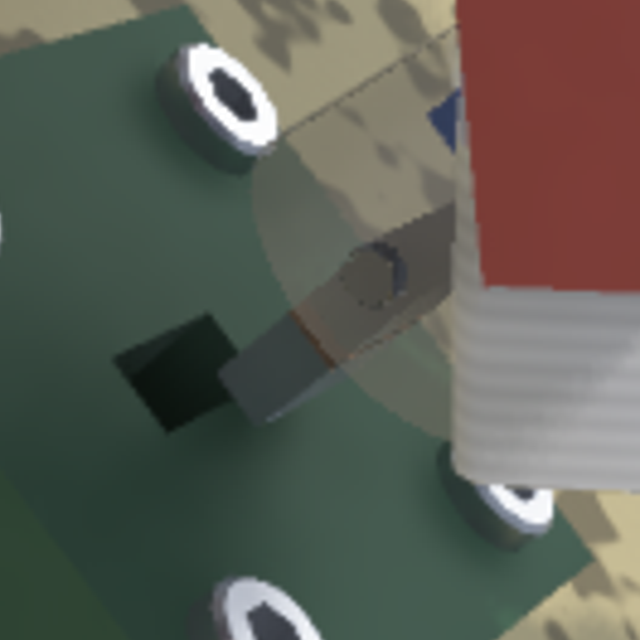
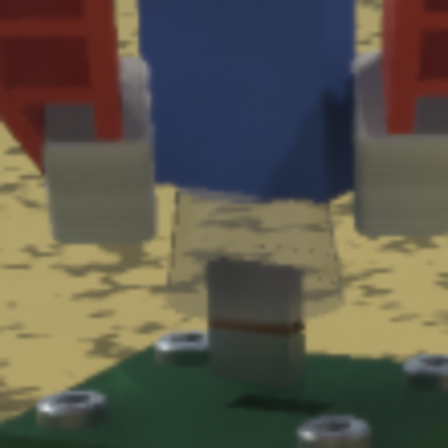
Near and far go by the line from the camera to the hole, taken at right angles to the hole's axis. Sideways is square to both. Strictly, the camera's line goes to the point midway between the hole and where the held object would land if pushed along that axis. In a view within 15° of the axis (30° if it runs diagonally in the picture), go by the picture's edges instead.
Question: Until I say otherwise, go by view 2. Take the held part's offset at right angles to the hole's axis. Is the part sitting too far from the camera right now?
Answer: Yes

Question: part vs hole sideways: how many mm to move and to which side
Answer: 1.8 mm, right

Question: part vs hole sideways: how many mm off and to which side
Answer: 1.8 mm, left

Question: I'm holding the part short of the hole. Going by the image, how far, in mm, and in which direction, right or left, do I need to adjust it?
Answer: 1.8 mm, right

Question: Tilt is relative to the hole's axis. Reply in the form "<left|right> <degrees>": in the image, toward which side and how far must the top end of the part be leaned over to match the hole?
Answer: left 2

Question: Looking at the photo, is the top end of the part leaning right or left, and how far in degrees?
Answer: Right, 2°
